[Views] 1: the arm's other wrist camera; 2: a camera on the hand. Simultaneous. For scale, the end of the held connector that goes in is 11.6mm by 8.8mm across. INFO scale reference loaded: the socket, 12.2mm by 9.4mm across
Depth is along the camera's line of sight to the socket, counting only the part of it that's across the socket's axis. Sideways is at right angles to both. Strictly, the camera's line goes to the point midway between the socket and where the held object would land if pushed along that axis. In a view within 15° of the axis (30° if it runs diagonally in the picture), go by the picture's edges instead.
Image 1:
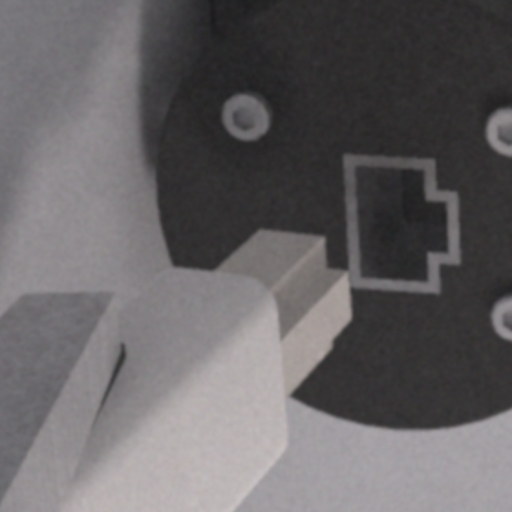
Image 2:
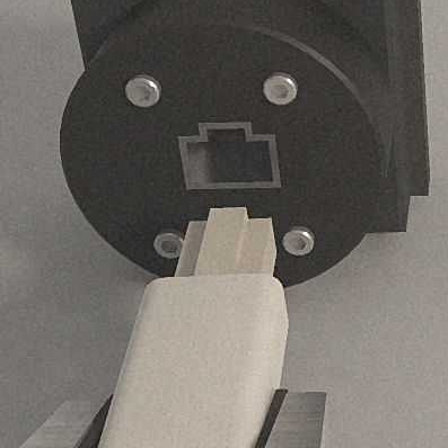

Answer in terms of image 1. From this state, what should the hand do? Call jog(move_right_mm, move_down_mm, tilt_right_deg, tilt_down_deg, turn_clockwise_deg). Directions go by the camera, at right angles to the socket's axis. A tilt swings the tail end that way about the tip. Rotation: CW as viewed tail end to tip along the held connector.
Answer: jog(5.8, -2.0, 6, -2, 0)

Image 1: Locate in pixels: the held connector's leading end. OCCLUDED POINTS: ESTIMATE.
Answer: (297, 287)

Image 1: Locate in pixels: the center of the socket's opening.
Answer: (392, 224)

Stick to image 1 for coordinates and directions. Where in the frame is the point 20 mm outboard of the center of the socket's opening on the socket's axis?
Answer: (326, 308)

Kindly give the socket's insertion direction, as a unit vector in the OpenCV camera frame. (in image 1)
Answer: [0.16, -0.27, 0.95]

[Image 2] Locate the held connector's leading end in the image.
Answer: (233, 236)

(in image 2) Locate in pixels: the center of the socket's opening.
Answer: (230, 162)

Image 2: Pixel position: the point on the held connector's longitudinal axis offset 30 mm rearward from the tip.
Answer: (200, 387)

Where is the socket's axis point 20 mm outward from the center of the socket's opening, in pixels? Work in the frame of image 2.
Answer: (202, 234)

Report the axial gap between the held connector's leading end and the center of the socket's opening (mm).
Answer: 11.8 mm

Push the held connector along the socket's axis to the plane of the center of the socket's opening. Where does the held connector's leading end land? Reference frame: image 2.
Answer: (248, 194)

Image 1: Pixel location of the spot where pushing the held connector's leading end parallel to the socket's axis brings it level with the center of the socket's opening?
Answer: (337, 239)

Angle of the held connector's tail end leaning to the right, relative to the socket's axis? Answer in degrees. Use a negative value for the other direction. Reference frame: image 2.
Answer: 4

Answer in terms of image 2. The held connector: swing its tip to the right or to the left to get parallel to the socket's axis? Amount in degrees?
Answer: right, 4°

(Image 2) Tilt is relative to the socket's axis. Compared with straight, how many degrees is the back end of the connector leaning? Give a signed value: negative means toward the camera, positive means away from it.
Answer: +4°
